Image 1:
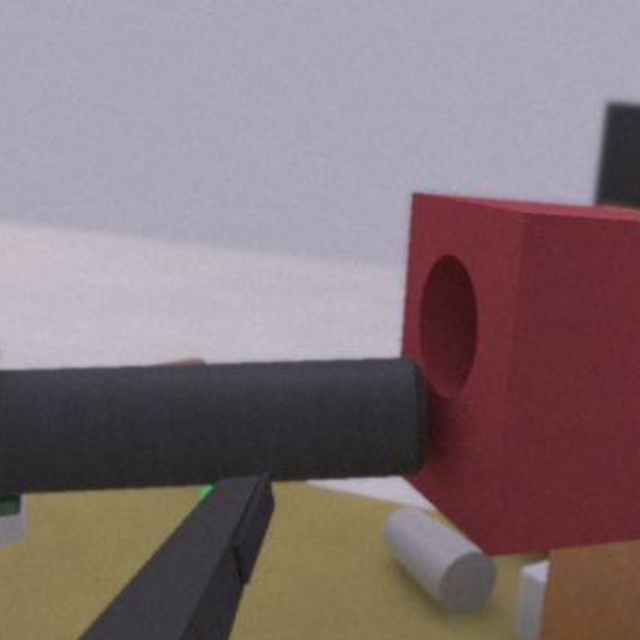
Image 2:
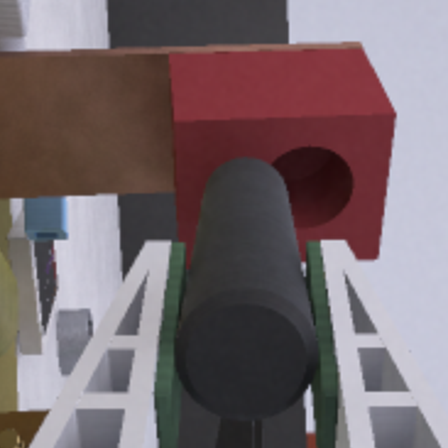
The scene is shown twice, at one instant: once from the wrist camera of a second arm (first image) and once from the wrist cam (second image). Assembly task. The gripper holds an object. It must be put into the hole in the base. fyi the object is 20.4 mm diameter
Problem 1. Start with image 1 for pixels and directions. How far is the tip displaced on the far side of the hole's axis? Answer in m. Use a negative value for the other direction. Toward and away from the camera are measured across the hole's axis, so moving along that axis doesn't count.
0.0038
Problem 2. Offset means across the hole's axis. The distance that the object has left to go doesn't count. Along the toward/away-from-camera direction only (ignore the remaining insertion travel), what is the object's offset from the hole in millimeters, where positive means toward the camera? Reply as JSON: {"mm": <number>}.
{"mm": -3.8}
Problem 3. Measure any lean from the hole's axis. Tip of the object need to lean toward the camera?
No
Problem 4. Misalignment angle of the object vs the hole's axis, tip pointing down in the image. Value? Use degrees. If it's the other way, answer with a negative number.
-1
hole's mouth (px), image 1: (446, 326)
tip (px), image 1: (423, 416)
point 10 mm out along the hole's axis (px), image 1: (390, 325)
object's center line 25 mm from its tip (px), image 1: (275, 421)
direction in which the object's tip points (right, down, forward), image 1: [0.99, -0.04, 0.12]
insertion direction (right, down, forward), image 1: [0.90, -0.05, 0.44]
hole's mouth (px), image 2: (306, 188)
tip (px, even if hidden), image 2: (245, 197)
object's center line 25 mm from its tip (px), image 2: (245, 223)
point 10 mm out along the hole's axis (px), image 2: (313, 210)
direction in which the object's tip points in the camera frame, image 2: [-0.01, -0.34, 0.94]
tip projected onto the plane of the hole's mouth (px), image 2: (244, 191)
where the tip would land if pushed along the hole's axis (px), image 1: (438, 415)
